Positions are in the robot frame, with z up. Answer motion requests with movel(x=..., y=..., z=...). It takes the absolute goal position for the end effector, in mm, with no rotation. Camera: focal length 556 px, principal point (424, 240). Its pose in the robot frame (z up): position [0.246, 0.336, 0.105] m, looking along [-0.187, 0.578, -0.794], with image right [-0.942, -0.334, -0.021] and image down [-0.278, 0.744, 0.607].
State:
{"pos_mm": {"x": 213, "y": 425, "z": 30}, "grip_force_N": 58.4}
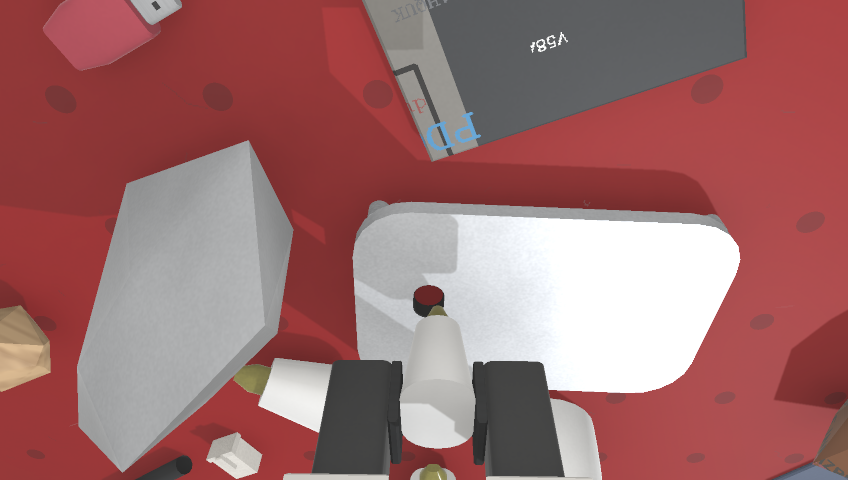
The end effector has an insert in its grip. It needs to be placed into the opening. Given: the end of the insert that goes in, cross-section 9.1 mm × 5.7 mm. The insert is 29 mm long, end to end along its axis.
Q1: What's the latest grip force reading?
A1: 58.4 N
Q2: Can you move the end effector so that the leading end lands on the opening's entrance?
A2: movel(x=215, y=425, z=28)
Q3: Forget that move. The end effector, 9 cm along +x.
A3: movel(x=303, y=425, z=30)
